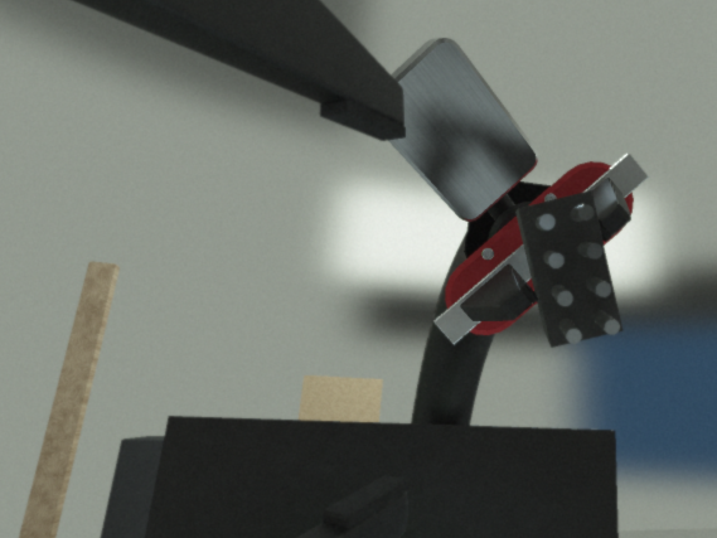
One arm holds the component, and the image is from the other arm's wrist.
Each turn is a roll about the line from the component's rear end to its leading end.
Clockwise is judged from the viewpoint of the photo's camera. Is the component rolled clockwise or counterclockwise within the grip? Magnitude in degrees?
clockwise, 27°
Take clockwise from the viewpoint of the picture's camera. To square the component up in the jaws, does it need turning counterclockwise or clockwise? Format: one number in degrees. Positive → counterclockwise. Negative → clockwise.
27
